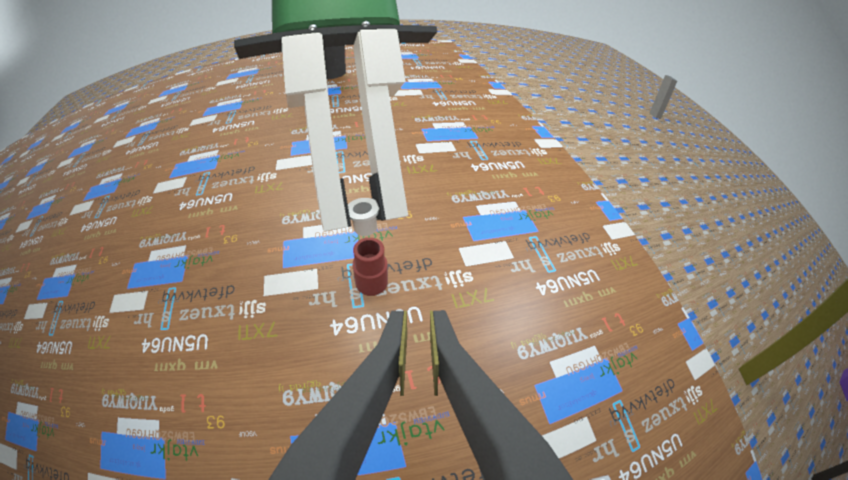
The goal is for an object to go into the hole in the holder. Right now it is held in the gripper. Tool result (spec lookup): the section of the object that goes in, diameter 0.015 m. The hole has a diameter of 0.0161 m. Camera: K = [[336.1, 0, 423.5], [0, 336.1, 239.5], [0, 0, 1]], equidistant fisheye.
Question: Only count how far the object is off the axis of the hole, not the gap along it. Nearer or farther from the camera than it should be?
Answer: nearer
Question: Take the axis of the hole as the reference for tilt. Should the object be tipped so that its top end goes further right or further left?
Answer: right
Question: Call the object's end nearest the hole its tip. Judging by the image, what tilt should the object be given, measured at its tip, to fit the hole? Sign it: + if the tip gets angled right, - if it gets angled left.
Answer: -3.9°
